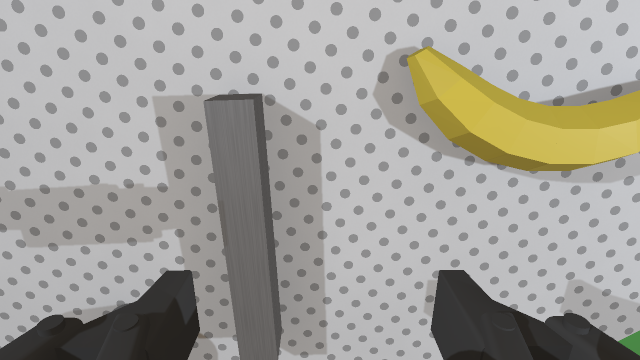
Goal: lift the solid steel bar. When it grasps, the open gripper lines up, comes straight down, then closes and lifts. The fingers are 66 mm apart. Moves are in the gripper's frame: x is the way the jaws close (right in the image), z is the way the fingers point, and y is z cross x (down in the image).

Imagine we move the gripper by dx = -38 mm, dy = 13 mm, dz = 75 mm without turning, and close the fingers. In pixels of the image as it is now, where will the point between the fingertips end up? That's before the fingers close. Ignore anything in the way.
(237, 221)

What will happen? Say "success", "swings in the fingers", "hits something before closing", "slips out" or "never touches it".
success
